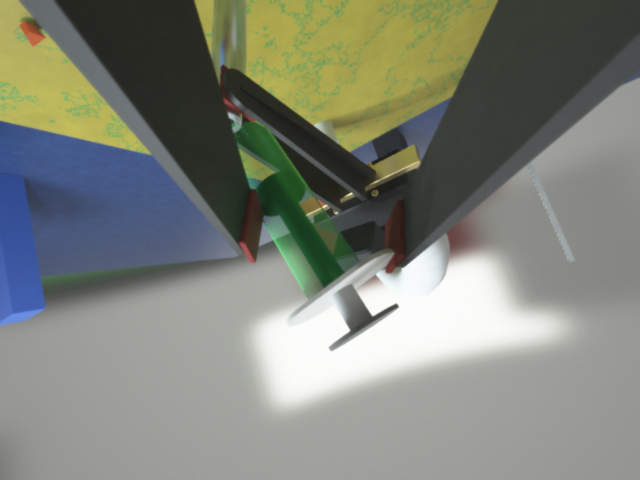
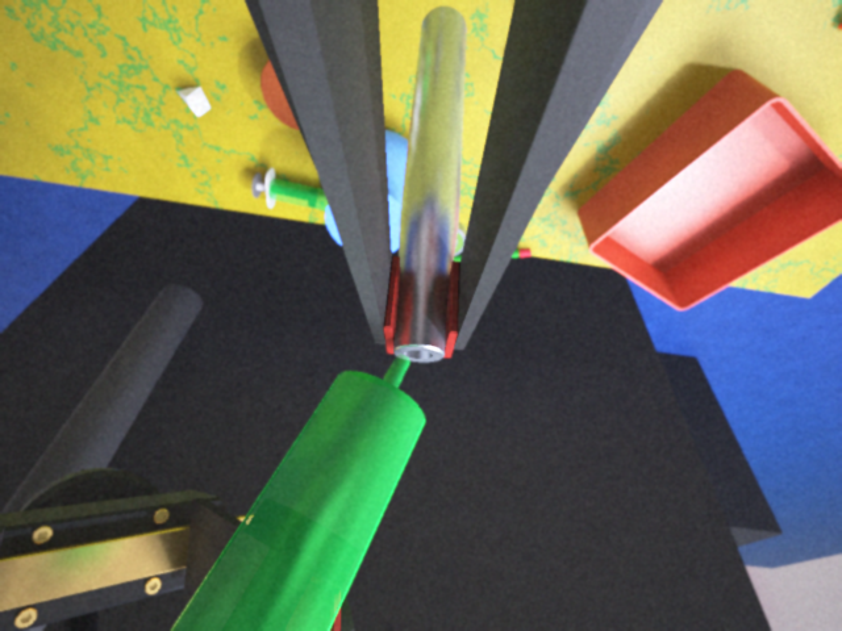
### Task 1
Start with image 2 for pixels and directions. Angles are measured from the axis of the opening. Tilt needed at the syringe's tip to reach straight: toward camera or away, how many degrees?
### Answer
Toward, 15°

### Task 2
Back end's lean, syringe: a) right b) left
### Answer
b

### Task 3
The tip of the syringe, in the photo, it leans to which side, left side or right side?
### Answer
right

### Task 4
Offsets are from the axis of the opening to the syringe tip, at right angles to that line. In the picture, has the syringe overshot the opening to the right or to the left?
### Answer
It has overshot to the left.

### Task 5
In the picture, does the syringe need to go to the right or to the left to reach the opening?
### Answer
It needs to go to the right.

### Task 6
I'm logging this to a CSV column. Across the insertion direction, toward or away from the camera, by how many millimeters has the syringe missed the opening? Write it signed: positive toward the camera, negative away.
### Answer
1.9

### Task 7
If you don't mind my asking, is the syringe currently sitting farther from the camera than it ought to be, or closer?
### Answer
closer
